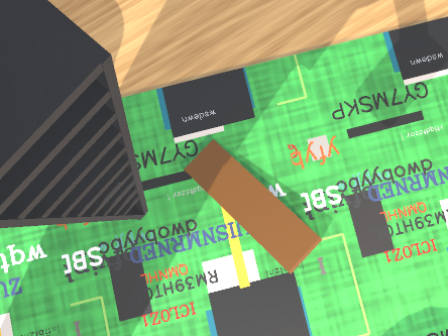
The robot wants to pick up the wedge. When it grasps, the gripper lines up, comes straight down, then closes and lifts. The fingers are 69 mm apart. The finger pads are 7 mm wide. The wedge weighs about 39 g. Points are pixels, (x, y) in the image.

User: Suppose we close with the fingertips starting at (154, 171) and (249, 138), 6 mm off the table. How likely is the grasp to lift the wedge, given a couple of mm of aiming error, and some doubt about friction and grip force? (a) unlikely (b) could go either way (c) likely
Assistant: a
